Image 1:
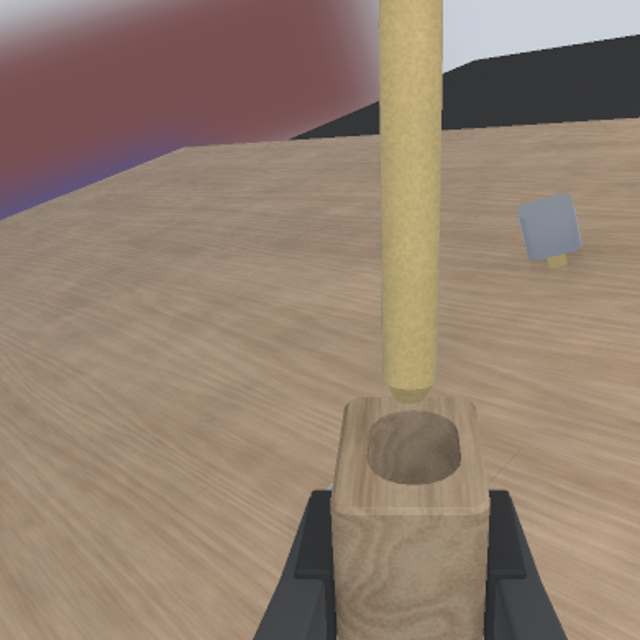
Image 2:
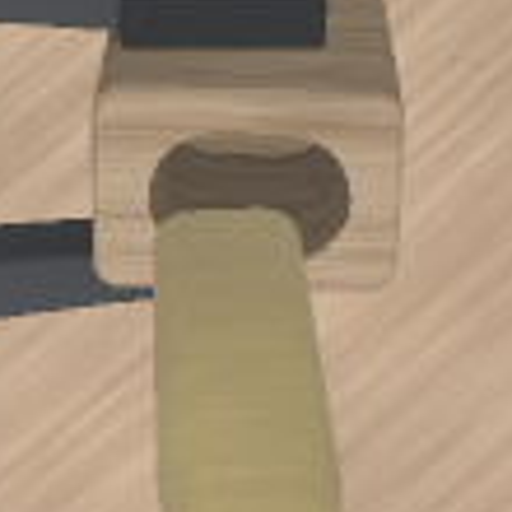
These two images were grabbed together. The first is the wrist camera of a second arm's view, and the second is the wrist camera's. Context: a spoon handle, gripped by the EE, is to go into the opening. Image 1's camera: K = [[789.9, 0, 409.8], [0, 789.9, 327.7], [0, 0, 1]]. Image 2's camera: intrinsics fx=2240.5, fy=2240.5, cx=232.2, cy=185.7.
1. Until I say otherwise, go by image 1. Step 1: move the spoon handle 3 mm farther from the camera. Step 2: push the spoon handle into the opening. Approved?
No. Swing the spoon handle's rear end 3.0 deg closer to the camera, pivoting on its leading end. Twist it 2.8 deg clockwise, as seen from its rear end. Then make that move, and push it straight in.
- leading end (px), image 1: (408, 390)
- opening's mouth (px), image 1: (413, 444)
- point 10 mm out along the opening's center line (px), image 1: (414, 393)
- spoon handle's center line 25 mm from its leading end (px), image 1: (409, 239)
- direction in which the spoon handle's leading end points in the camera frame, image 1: [0.00, 0.93, 0.36]
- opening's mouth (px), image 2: (249, 198)
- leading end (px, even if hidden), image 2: (225, 231)
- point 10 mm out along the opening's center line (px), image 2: (249, 232)
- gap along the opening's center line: 12 mm
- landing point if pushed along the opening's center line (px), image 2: (226, 191)
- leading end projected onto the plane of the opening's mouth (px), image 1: (409, 453)

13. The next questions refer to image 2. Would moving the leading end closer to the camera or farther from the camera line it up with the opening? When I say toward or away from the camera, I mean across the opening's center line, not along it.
farther

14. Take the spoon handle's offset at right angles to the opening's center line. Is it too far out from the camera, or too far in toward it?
Too far in toward the camera, 1 mm.
